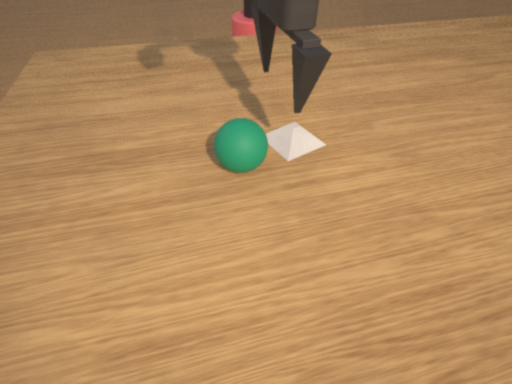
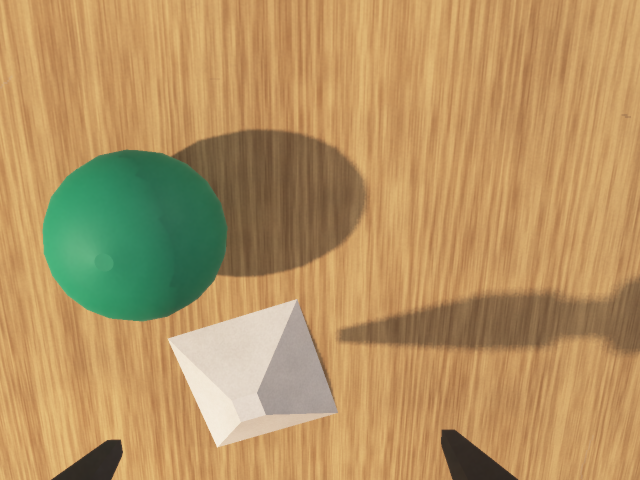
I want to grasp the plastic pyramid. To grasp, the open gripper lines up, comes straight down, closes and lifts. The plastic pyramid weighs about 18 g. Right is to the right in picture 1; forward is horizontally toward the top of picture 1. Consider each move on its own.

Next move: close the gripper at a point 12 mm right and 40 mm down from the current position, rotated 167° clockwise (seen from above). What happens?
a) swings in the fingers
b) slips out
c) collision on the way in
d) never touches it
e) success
b

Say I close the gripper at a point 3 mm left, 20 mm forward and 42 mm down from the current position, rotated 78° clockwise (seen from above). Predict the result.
The fingers miss it, and close on air.
